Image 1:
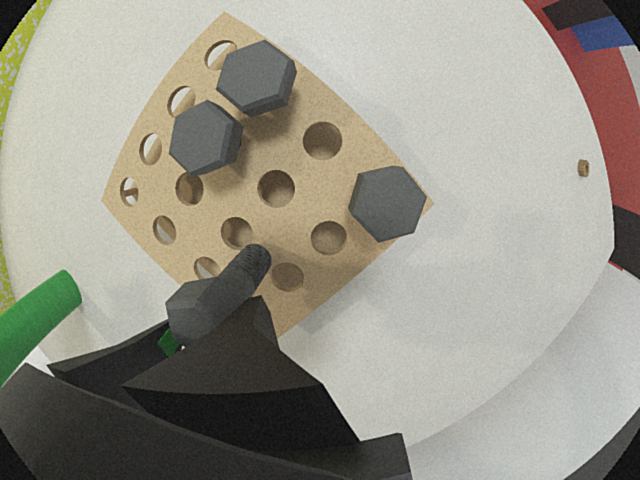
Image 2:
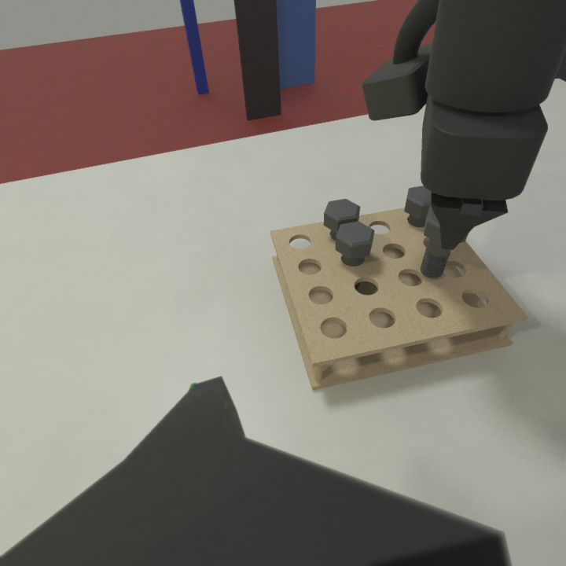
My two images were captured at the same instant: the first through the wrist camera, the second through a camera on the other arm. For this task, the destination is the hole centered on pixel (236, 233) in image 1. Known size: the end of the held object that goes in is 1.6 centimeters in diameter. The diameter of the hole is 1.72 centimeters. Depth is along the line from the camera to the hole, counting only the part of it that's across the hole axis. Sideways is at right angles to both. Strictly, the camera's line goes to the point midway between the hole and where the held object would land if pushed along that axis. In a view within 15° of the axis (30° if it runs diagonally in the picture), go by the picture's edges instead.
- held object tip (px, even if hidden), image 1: (256, 257)
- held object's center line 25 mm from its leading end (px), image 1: (235, 286)
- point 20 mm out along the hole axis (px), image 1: (221, 249)
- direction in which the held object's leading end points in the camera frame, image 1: [0.10, -0.37, 0.92]
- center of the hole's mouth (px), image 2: (410, 277)
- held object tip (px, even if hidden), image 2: (431, 270)
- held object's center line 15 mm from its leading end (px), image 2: (436, 256)
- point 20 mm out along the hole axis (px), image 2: (416, 256)
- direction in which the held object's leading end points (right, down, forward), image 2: [0.07, 0.60, 0.80]
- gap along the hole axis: 4 mm
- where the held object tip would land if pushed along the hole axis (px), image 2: (430, 274)
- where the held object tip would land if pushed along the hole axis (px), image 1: (258, 254)
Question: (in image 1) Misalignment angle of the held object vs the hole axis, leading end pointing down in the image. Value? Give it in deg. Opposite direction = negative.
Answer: -1.8
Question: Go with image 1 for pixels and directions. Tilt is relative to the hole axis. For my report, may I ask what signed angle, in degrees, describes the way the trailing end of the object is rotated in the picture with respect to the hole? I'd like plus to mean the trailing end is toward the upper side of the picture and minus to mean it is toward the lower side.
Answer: -1.8°
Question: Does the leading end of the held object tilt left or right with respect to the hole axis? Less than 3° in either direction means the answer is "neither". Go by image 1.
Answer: right
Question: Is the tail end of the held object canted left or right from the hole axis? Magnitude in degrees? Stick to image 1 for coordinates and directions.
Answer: left, 6.2°
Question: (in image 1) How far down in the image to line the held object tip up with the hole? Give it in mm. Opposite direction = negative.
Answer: -11
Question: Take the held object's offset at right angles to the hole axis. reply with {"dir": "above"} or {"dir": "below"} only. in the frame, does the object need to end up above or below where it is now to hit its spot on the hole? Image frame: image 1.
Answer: {"dir": "above"}
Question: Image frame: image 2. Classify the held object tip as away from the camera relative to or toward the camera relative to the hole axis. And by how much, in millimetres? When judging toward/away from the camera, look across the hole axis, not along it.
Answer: away, 8 mm
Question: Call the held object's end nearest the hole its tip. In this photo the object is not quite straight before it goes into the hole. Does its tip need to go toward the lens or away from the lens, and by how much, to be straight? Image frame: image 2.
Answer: Toward the lens, 6.4°
